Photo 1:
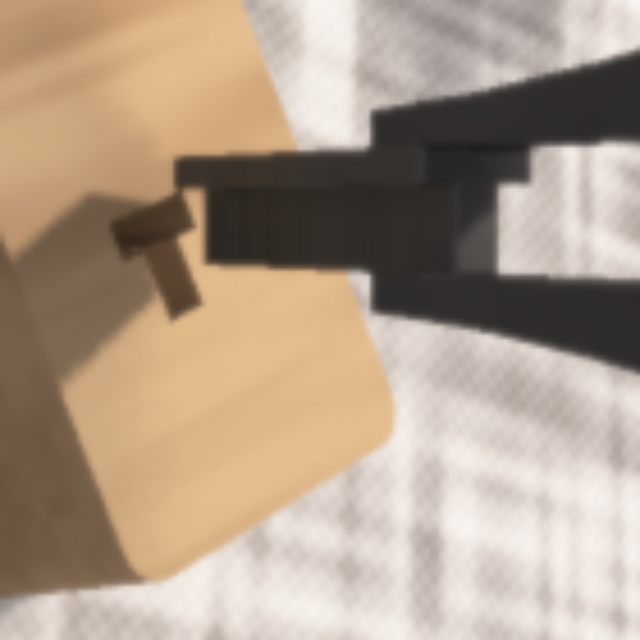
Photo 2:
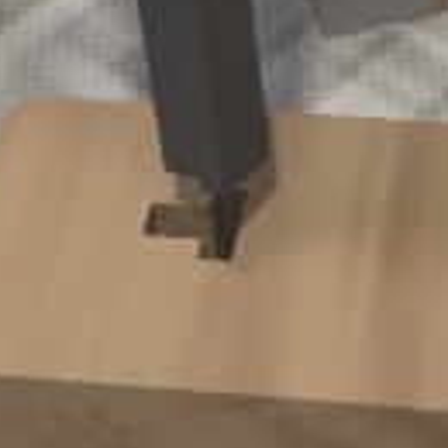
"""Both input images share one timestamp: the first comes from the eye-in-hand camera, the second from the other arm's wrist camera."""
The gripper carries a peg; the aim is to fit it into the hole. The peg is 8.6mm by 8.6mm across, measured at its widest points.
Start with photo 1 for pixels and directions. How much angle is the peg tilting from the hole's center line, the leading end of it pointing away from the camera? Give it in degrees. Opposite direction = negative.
+20
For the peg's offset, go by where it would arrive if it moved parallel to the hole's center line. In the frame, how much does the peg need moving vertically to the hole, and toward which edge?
3 mm, toward the bottom edge
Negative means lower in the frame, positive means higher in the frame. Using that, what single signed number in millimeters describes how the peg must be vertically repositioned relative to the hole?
-3 mm
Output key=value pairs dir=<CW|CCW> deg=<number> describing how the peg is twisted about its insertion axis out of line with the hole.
dir=CW deg=19
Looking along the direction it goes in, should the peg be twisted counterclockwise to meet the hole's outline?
Yes.
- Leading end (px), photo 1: [221, 211]
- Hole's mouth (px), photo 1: [166, 259]
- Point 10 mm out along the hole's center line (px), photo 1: [255, 235]
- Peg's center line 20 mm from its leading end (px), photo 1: [360, 211]
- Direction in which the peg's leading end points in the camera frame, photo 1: [-0.31, 0.00, 0.95]
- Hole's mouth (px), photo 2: [193, 222]
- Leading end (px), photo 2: [211, 171]
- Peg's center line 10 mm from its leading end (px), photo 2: [197, 77]
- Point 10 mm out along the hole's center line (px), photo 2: [181, 153]
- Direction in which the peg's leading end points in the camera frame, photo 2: [0.08, 0.89, 0.44]
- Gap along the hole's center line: 8 mm
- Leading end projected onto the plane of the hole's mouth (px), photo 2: [219, 223]
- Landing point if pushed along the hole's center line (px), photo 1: [154, 230]
